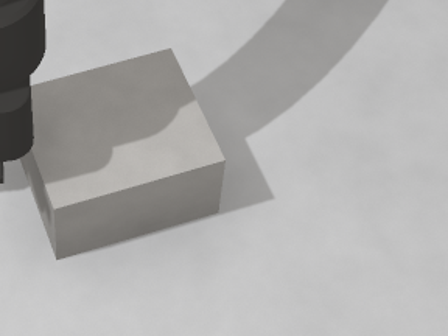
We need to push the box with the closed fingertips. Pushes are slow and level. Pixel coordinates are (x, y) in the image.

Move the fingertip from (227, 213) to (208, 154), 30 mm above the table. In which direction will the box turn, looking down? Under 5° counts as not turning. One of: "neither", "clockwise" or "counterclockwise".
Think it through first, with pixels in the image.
In the image, it goes mostly up.
The center of mass is at (114, 152).
The push's line passes right of the center of mass.
Pushing up, right of the center of mass, turns it counterclockwise.
Answer: counterclockwise
